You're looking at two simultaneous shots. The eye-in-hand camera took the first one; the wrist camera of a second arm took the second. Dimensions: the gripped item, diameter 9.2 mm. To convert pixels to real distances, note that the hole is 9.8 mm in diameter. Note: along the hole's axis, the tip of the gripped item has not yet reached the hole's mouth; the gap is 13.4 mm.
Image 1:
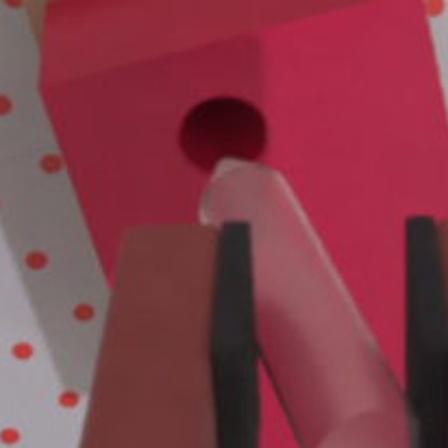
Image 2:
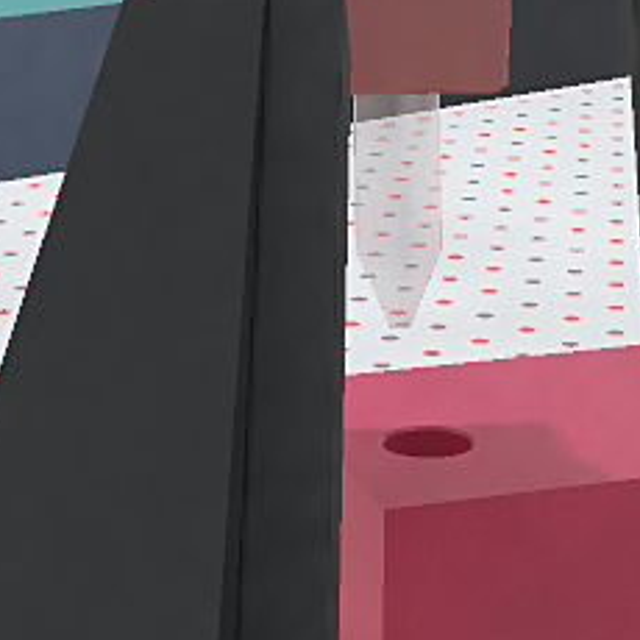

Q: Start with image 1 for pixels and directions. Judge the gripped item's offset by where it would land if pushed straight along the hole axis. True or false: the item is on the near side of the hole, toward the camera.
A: True
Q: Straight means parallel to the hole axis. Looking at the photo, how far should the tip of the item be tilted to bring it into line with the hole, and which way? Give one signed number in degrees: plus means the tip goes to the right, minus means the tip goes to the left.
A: 9°
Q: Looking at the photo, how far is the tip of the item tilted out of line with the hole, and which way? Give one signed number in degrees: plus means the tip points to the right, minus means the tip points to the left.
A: -9°
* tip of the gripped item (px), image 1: [227, 168]
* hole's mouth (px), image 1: [223, 137]
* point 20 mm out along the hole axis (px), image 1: [236, 228]
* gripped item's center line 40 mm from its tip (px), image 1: [338, 393]
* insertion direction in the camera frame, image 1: [-0.12, -0.46, 0.88]
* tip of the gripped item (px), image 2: [400, 326]
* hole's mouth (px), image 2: [427, 441]
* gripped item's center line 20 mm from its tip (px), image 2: [397, 139]
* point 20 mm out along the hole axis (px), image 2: [430, 264]
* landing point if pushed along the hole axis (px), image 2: [398, 443]
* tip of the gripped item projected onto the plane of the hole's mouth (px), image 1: [219, 111]
